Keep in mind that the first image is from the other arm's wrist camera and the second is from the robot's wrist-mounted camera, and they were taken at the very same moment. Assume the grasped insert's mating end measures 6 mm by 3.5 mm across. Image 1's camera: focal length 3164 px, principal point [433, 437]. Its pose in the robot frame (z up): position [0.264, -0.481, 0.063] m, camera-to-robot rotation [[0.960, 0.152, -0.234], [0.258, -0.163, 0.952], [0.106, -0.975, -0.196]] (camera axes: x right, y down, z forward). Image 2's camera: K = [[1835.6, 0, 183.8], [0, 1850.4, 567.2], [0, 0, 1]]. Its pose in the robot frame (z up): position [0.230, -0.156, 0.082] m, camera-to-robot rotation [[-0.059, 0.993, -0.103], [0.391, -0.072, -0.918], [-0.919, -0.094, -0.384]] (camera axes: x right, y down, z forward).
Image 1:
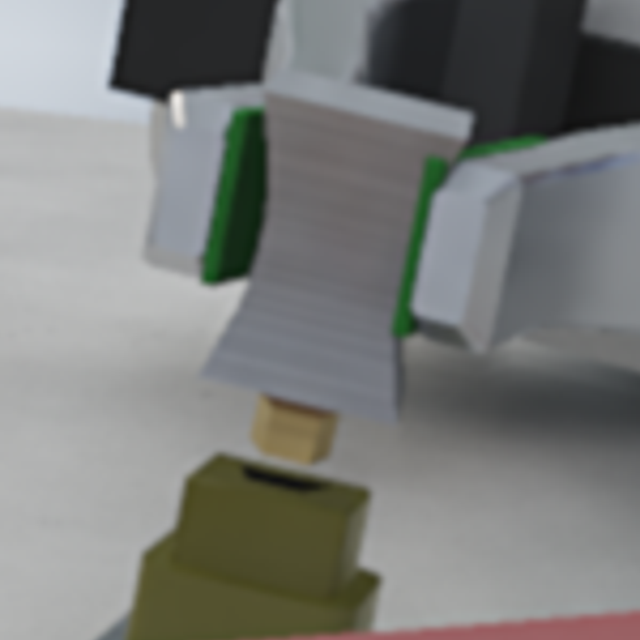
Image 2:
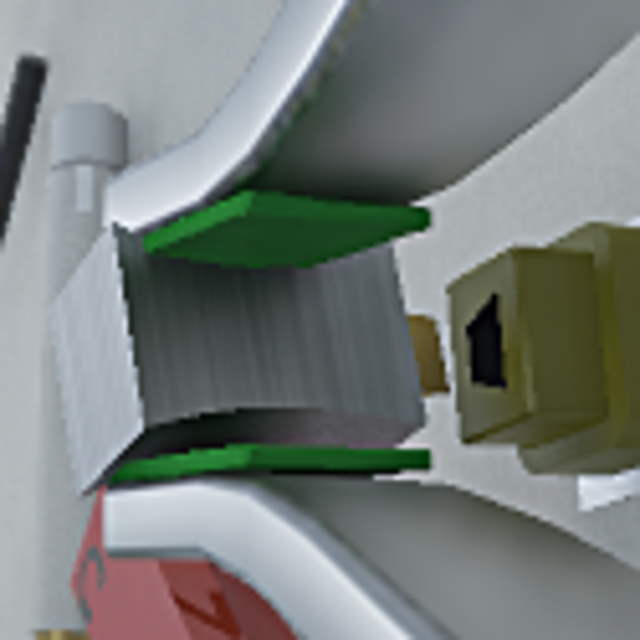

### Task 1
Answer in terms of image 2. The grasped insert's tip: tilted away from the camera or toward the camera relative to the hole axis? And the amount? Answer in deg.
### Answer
0.3 degrees toward
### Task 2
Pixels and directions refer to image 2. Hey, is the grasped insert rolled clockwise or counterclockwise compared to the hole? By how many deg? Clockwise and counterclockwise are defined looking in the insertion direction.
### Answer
8.0 degrees counterclockwise
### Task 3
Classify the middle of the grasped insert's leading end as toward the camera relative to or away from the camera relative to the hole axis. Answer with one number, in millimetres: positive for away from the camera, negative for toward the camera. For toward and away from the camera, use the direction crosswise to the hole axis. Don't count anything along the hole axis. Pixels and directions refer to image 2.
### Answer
+3
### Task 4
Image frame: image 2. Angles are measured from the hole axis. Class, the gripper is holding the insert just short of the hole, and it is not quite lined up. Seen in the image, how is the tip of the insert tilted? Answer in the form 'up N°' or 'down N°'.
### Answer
up 2.5°
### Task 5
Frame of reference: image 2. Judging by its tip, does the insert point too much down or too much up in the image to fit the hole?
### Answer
up
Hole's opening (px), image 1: [280, 480]
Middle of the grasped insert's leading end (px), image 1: [287, 455]
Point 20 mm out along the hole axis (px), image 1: [333, 211]
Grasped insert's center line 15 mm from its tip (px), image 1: [334, 253]
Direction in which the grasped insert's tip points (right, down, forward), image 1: [-0.23, 0.94, 0.23]
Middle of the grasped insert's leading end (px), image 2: [432, 364]
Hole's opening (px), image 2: [485, 347]
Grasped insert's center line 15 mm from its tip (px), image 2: [243, 364]
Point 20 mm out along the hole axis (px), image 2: [230, 332]
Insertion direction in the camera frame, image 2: [0.92, 0.00, 0.40]
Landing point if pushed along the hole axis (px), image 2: [463, 366]
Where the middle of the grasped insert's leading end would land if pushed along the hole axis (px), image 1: [280, 490]
